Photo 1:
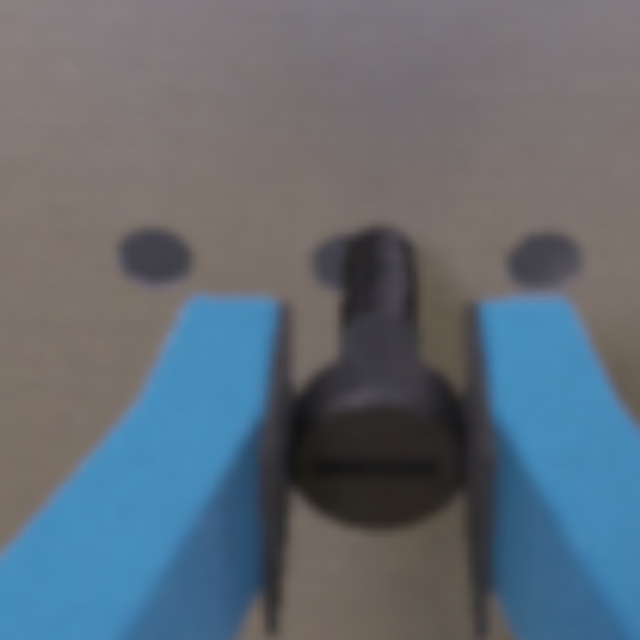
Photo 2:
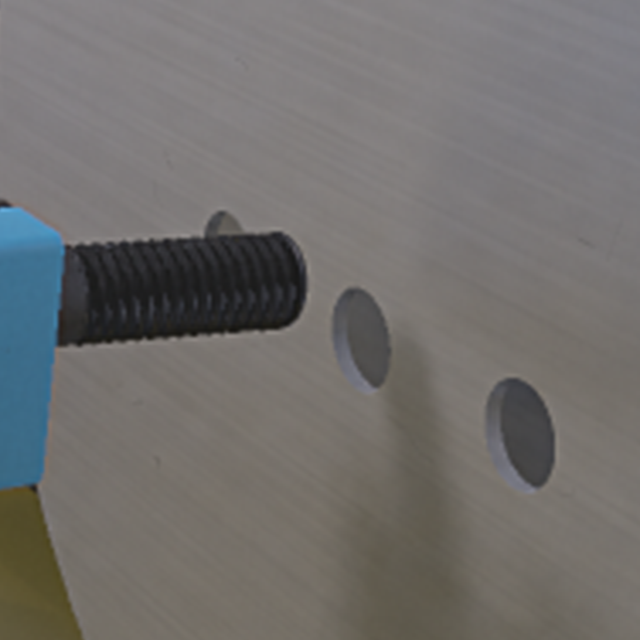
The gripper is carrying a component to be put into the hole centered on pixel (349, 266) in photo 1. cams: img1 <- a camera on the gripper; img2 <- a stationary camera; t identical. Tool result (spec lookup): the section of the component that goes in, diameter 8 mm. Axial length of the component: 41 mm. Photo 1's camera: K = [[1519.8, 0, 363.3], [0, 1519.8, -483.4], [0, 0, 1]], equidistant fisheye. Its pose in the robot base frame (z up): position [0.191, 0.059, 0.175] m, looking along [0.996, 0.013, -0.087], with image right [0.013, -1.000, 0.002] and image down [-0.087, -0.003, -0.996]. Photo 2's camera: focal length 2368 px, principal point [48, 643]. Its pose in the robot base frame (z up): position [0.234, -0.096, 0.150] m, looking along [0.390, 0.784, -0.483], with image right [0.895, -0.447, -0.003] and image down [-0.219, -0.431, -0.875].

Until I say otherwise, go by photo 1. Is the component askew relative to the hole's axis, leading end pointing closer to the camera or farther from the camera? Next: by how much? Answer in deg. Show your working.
If it were straight, the component would be seen about 33° from end-on
It's seen about 27° from end-on
Its rear end leans 33 - 27 = 6° closer to the camera, so its leading end points farther from the camera
So: 6° farther

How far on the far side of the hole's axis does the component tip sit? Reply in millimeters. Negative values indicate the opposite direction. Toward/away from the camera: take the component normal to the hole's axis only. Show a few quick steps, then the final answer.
Photo 1: leading end at [379, 254], hole at [349, 266]
Photo 2: leading end at [283, 280], hole at [360, 340]
Let g be the gap along the axis, d the offset away from photo 1's camera, and s the offset to the right in photo 1
s ≈ 3.3 mm
In photo 1 it looks -1.3 mm out along the axis: 0.55 g + 0.84 d - 0.01 s = -1.3
In photo 2 it looks 5.2 mm out along the axis: 0.85 g + 0.23 d - 0.47 s = 5.2
Solving: g = 10.1 mm, d = -8.2 mm
So: -8.2

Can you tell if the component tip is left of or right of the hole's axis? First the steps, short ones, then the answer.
Leading end at [379, 254], hole at [349, 266]
Gap along the axis ≈ 10.3 mm
Pushed straight in, it lands at [379, 207]
Its miss has a component of 29.0 px right
Scale that way ≈ 8.77 px/mm
Offset = 29.0 / 8.77 = 3.3 mm
So: Right

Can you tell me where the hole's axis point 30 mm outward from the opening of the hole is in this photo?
[342, 424]

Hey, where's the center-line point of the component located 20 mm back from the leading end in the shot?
[378, 346]

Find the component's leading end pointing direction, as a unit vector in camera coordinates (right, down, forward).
[0.01, 0.01, 1.00]

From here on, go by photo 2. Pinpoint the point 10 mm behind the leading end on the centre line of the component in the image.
[176, 288]

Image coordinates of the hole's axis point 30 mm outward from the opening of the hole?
[47, 403]

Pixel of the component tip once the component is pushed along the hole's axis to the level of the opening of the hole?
[389, 260]
